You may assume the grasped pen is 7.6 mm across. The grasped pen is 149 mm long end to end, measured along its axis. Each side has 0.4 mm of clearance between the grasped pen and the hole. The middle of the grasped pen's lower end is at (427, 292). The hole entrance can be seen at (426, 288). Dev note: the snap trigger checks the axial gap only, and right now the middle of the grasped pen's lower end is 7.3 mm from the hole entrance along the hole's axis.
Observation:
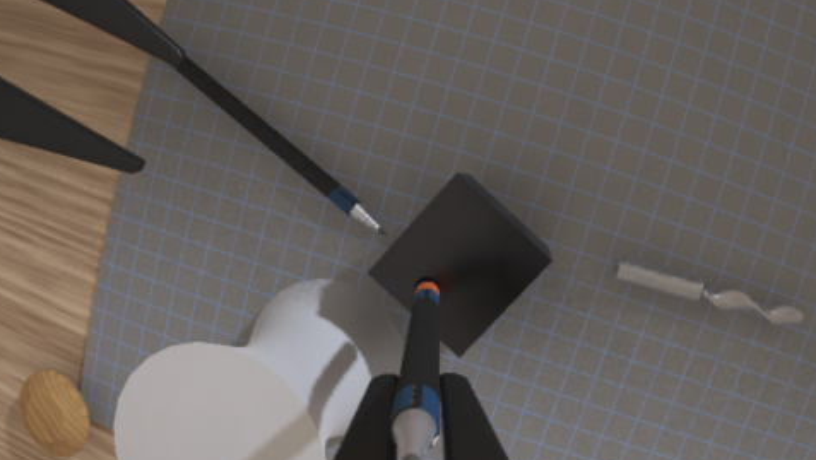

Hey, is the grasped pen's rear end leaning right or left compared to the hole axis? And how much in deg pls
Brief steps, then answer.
Leading end at (427, 292)
50 mm back along its center line: (424, 321)
If it were straight, that would be at (399, 322)
The difference has a component of 25.2 px right
At about 3.78 px/mm, that's 25.2 / 3.78 = 6.7 mm
Its rear end leans asin(6.7 / 50) = 8° that way, so its leading end points left
Answer: right, 8 deg
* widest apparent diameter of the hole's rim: 24 px
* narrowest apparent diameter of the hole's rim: 24 px
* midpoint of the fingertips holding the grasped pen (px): (419, 381)
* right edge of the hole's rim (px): (438, 288)
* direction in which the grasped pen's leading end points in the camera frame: [0.00, -0.17, 0.99]
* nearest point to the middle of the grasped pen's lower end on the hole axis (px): (423, 291)
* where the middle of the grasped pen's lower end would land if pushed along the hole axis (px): (430, 289)
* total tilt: 8 deg
